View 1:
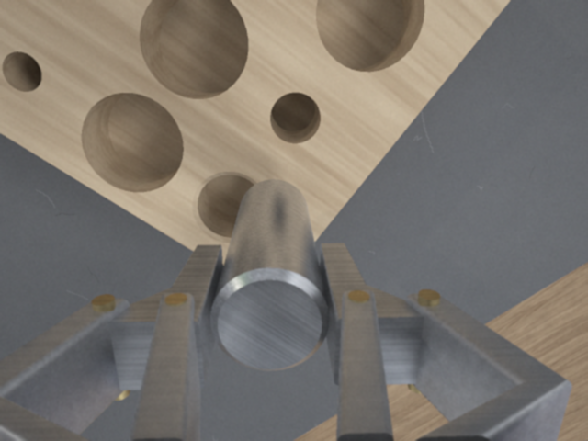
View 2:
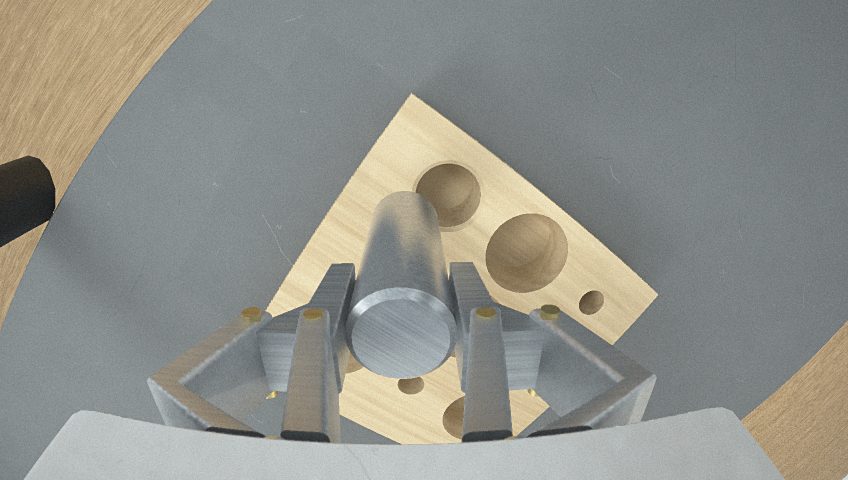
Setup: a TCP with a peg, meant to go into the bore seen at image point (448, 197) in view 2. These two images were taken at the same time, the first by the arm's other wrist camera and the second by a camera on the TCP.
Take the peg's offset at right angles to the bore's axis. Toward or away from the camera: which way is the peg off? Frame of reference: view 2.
Away from the camera

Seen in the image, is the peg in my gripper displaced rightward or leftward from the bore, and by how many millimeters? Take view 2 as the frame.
Leftward, 21 mm

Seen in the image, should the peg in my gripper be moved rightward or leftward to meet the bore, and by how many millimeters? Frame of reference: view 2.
Rightward, 21 mm

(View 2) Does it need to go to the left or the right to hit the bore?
right
